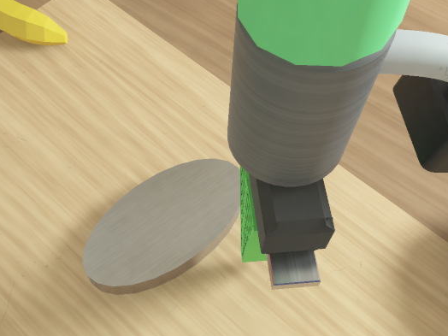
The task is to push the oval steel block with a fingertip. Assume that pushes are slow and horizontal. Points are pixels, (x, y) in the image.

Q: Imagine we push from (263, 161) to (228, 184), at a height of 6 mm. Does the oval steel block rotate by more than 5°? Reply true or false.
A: false
